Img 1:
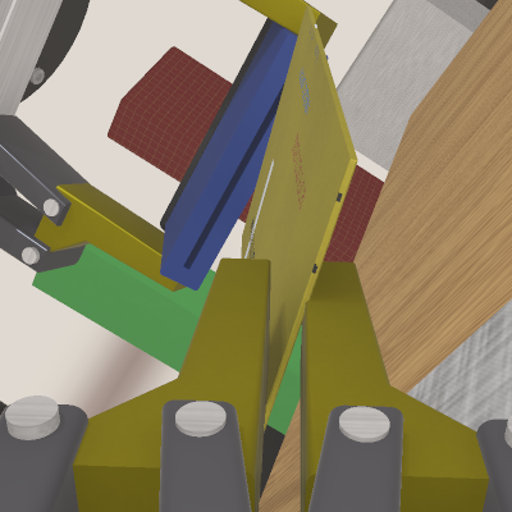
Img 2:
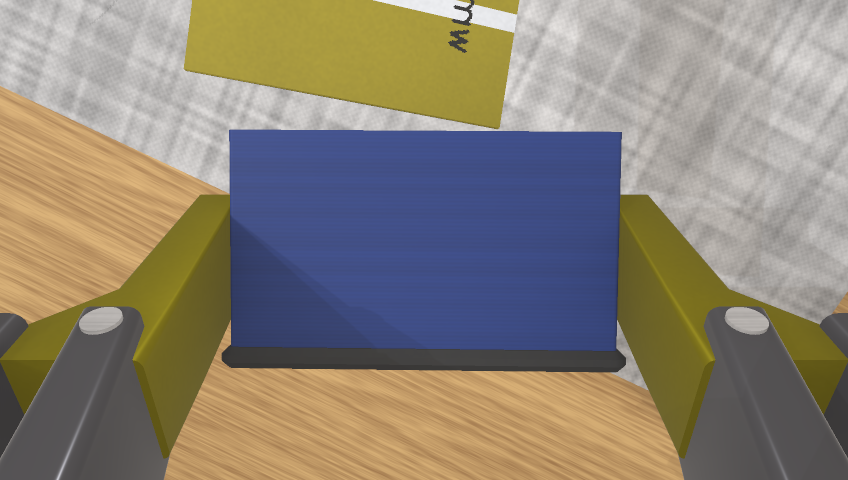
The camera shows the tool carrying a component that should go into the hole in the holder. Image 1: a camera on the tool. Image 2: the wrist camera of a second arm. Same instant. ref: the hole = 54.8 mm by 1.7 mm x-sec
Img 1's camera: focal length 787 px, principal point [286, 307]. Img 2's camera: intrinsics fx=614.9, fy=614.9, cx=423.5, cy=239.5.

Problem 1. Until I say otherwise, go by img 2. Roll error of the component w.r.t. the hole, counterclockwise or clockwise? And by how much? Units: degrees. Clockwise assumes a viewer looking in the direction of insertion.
15° counterclockwise
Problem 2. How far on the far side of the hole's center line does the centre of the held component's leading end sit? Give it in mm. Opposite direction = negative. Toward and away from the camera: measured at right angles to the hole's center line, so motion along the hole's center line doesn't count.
2.1
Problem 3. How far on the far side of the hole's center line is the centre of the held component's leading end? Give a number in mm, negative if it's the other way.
2.1
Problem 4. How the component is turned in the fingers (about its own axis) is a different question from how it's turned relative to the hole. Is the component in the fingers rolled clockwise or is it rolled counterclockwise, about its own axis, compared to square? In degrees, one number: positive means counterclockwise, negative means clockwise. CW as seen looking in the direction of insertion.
-14
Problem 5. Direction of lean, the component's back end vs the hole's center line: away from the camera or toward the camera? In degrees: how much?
1° toward
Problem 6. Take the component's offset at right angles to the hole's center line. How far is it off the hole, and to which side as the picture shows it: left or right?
12.5 mm to the left
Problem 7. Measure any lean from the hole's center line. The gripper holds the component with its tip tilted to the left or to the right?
The tip is tilted to the left.
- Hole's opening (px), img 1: [240, 170]
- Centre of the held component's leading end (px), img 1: [273, 129]
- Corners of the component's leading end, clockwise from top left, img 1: [304, 11], [308, 12], [247, 231], [243, 230]
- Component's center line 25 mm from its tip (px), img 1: [276, 172]
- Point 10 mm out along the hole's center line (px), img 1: [242, 182]
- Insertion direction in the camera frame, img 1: [-0.10, -0.41, 0.90]
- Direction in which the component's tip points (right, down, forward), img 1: [-0.03, -0.52, 0.85]
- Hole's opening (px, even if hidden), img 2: [424, 134]
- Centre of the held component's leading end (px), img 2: [351, 101]
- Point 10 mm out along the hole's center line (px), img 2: [425, 74]
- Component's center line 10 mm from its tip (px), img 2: [359, 42]
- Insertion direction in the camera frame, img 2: [-0.01, 1.00, 0.06]
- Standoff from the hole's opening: 5.6 mm
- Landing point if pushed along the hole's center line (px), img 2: [351, 134]
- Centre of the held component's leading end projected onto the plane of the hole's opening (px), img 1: [271, 124]
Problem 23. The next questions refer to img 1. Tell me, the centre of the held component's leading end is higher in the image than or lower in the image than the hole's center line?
Higher
